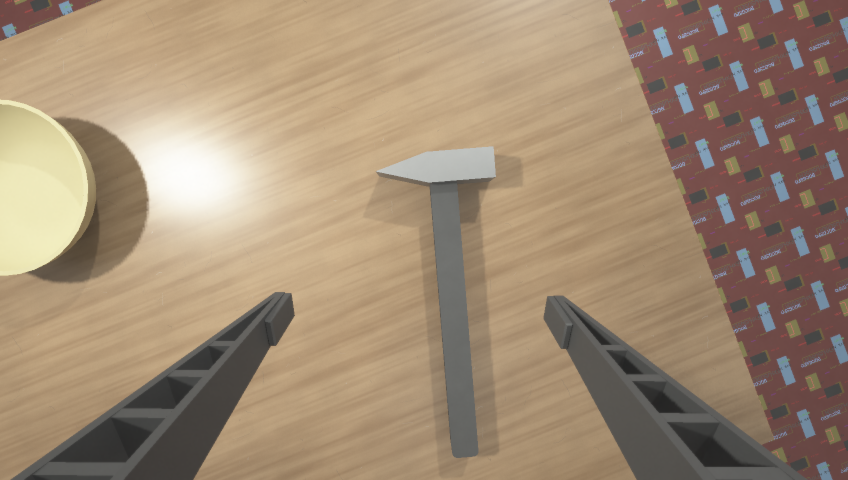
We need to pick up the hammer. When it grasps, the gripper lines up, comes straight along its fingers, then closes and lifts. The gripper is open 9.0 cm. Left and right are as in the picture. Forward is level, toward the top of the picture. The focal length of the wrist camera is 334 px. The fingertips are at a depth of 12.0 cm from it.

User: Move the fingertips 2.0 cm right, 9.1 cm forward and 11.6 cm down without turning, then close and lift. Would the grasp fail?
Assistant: Yes.

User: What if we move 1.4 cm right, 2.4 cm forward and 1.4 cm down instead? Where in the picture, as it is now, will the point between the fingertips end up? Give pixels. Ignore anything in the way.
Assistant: [454, 238]

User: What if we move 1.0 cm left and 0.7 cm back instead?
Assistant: [391, 326]

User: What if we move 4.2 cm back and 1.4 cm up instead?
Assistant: [419, 445]

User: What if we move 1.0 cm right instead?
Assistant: [446, 305]

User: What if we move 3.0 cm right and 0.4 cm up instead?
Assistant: [504, 307]

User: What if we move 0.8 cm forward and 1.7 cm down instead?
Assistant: [419, 277]

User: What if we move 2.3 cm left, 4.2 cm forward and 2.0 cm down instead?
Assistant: [365, 193]

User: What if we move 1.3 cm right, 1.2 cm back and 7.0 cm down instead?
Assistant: [443, 300]
